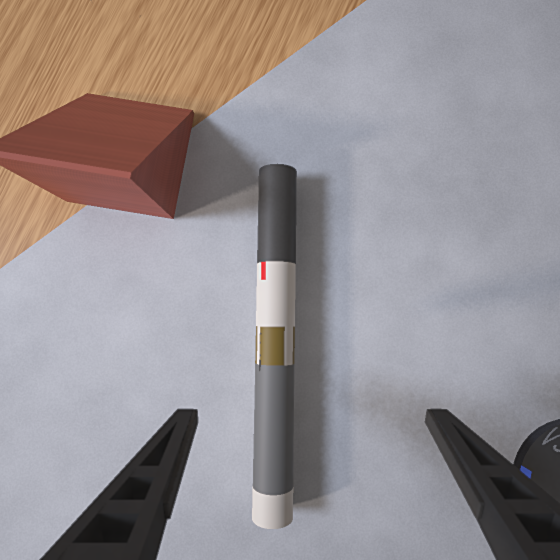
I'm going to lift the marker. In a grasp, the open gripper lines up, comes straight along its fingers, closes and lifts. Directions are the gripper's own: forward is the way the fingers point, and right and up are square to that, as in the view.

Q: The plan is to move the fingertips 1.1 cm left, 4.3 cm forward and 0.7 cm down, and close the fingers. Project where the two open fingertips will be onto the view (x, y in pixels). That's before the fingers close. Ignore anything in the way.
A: (194, 359) and (359, 359)

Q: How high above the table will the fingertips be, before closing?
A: 0.6 cm

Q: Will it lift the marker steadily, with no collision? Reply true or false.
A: true
